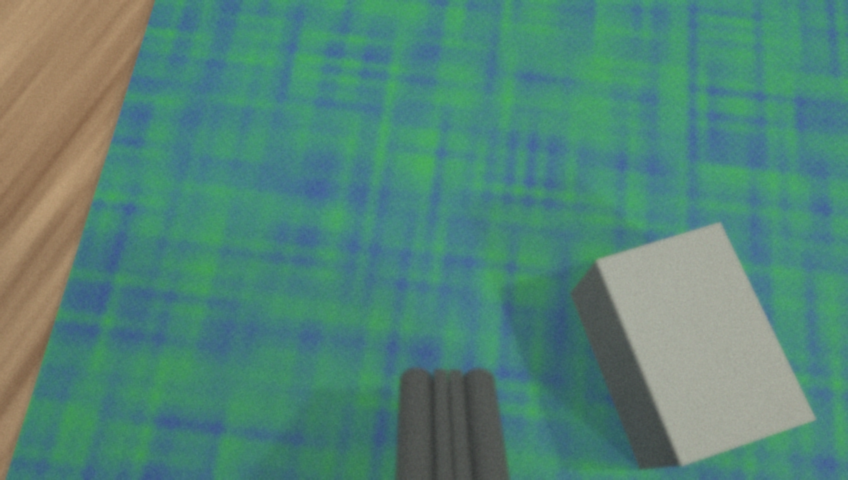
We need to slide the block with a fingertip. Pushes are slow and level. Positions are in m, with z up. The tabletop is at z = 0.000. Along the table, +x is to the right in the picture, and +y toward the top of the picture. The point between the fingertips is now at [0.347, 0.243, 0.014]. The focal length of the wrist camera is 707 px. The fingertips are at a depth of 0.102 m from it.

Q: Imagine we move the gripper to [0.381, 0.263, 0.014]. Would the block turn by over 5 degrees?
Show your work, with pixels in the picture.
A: The push goes from [445, 422] to [665, 287].
In the picture, it goes mostly right.
The center of mass is at [679, 349]. Projected to the push's height, it's at [690, 342].
The push's line passes above the center of mass.
Pushing right, above the center of mass, turns it clockwise.
Answer: Yes

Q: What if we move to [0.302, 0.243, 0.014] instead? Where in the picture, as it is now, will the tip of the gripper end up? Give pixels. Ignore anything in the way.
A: [130, 421]
